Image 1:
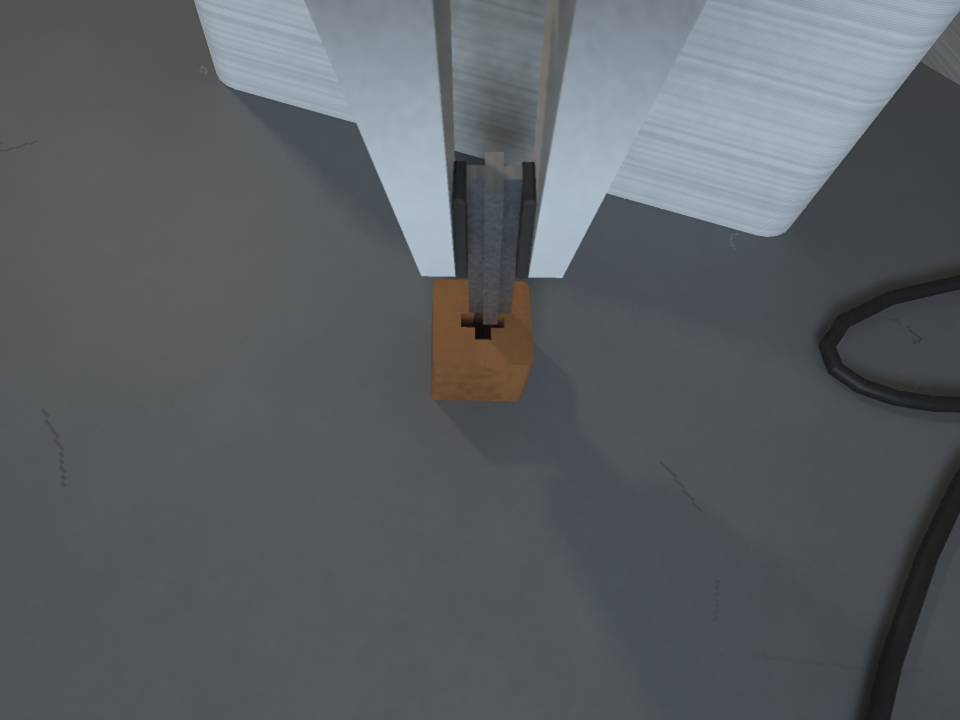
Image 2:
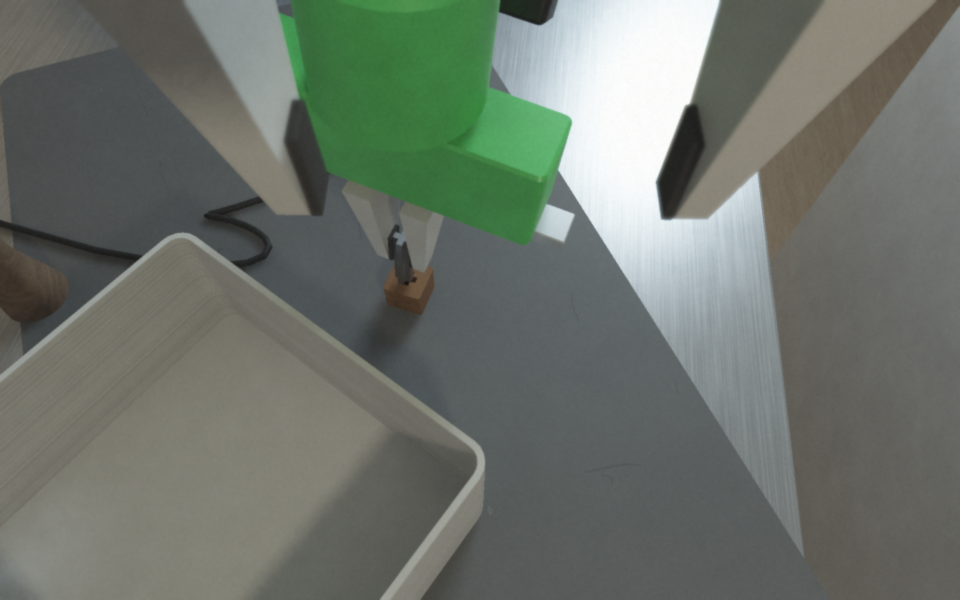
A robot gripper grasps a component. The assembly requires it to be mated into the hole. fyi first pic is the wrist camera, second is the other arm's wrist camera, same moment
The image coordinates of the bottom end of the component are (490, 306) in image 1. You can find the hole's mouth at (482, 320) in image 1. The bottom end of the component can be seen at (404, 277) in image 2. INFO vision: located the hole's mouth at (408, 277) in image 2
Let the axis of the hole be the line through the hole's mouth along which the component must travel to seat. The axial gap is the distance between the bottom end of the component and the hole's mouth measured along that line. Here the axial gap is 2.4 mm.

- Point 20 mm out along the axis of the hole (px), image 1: (493, 257)
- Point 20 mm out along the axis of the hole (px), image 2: (404, 255)
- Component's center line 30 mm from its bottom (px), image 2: (402, 244)
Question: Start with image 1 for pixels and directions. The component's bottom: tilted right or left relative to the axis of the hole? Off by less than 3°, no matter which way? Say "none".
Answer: Right
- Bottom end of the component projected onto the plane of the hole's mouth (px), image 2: (404, 280)
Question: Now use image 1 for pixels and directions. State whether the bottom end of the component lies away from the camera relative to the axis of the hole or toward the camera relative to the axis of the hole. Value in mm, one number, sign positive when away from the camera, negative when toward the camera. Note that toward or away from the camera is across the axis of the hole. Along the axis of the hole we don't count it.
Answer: 1.9
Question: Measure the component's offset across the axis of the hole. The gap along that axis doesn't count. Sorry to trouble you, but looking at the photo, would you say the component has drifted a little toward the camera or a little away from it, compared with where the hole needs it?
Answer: away
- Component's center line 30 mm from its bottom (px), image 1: (493, 197)
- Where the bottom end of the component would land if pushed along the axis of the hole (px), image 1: (488, 313)
